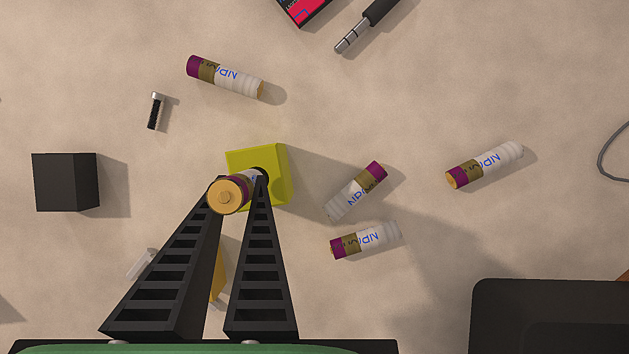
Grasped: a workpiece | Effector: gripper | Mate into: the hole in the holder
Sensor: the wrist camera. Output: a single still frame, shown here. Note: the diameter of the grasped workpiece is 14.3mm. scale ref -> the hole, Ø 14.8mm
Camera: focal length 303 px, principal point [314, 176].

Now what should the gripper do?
It's lined up and straight, so slide it straight in.
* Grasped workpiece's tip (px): [252, 181]
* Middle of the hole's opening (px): [256, 179]
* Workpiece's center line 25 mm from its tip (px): [240, 188]
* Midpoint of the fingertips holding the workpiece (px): [242, 179]
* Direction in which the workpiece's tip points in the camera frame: [0.00, -0.09, 1.00]
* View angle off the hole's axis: 13°
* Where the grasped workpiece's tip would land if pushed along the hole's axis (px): [256, 179]
